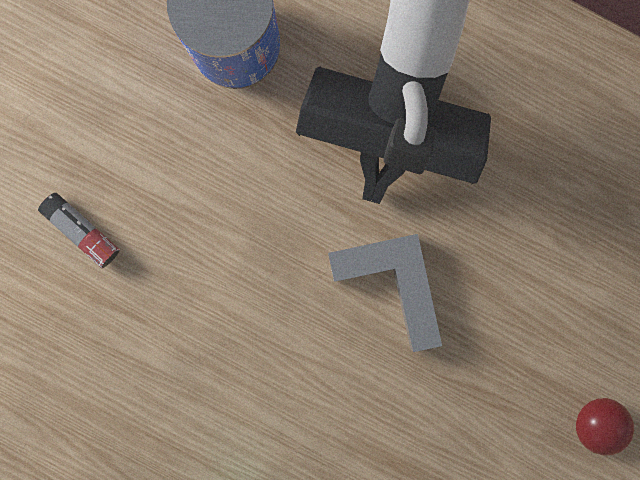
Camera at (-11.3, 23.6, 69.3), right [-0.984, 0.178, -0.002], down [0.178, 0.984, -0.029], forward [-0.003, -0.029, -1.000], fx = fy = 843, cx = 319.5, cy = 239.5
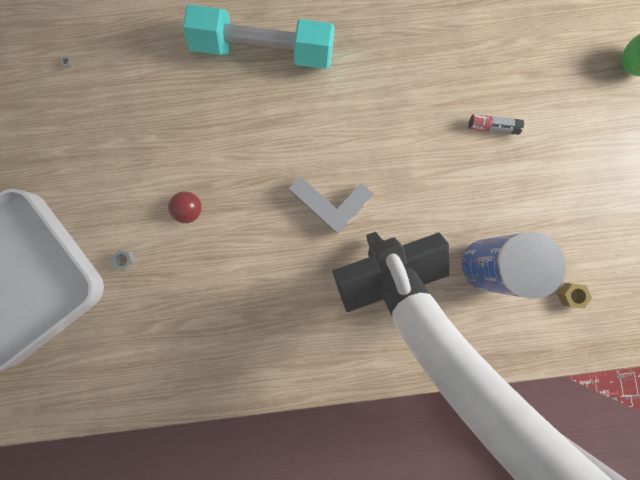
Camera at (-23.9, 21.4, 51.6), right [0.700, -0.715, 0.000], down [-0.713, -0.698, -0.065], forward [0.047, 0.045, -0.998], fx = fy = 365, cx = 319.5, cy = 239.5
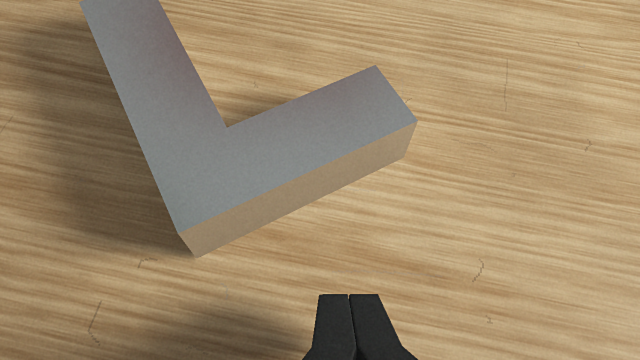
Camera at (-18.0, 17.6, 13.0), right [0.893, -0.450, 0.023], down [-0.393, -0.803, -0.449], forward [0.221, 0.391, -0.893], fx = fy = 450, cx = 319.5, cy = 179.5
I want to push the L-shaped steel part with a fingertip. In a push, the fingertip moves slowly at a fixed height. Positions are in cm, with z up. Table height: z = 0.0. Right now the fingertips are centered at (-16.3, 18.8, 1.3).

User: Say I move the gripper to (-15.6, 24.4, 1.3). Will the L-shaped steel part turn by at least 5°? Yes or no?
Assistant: Yes

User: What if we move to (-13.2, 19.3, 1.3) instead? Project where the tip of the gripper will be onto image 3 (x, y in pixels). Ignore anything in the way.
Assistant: (439, 253)

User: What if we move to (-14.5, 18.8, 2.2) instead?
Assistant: (414, 281)
